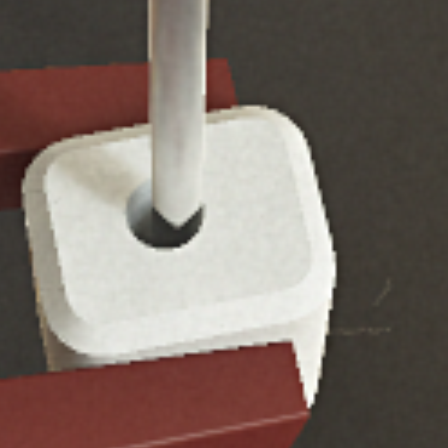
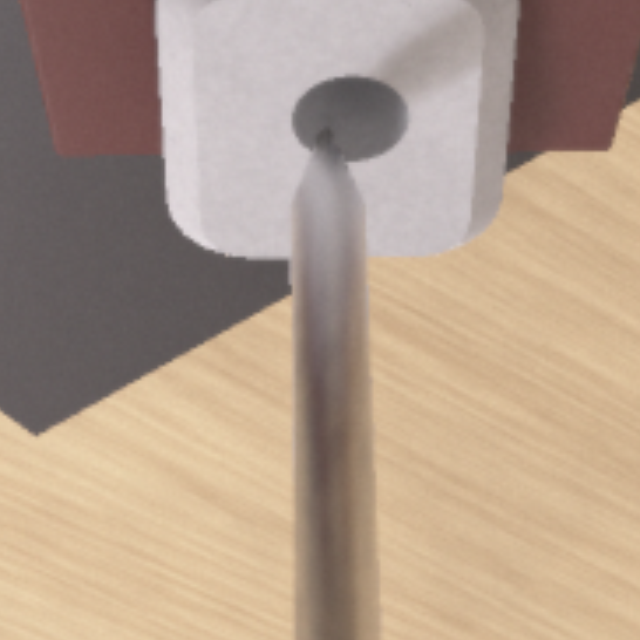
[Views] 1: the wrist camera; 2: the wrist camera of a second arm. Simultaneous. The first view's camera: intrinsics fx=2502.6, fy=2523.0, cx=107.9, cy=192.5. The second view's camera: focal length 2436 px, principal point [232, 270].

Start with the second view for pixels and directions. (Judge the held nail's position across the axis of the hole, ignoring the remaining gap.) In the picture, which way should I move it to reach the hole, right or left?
right
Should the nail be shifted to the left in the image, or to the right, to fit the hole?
It should be shifted to the right.
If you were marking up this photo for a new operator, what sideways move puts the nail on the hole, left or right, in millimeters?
Right, 1.5 mm
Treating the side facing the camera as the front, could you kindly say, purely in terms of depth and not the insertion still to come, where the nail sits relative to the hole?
Behind it
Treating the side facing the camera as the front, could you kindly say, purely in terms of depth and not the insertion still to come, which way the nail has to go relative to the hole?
Toward the front
